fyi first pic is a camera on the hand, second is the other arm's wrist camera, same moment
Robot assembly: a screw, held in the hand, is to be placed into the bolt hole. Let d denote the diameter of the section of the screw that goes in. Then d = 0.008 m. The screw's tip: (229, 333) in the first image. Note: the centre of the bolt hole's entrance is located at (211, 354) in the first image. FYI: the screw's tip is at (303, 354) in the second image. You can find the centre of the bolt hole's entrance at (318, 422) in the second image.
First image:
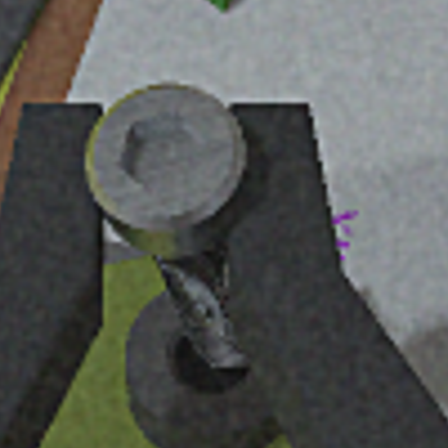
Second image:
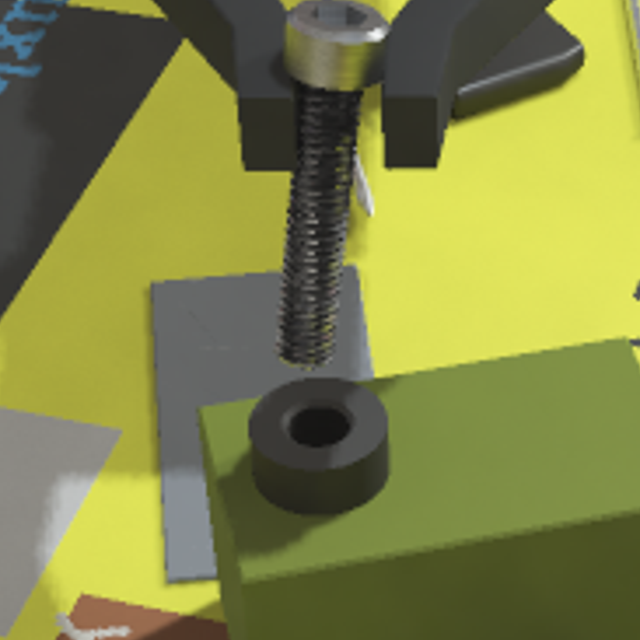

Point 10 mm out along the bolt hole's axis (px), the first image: (213, 311)
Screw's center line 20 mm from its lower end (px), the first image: (205, 267)
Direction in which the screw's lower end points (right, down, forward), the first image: [0.14, 0.36, 0.92]
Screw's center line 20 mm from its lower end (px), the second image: (318, 216)
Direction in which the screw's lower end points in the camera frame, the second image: [-0.12, 0.76, 0.64]
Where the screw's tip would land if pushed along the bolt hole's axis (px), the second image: (307, 410)
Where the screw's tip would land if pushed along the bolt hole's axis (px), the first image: (226, 374)
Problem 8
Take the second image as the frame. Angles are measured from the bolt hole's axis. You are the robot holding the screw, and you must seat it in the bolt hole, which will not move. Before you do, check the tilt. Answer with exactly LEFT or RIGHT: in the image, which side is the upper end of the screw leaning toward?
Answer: RIGHT
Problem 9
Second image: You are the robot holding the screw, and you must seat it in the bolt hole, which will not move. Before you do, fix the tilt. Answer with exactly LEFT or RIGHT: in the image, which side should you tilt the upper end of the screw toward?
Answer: LEFT
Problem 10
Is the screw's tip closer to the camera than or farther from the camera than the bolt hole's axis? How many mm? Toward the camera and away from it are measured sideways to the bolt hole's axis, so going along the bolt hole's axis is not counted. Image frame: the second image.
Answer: 2.5 mm farther
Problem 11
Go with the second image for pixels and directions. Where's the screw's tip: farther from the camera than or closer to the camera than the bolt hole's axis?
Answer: Farther
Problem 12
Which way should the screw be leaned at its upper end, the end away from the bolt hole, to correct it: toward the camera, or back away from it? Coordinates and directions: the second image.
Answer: Toward the camera
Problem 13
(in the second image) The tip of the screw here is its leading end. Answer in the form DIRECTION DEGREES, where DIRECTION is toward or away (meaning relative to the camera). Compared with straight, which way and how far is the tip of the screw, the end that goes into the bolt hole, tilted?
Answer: toward 8.6
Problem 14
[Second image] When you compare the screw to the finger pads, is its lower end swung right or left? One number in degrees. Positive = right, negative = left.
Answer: -7.9
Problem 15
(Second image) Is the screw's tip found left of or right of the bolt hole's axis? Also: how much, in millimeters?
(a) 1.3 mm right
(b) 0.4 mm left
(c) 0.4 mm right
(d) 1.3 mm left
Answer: d
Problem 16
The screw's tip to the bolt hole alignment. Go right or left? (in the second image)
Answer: Right
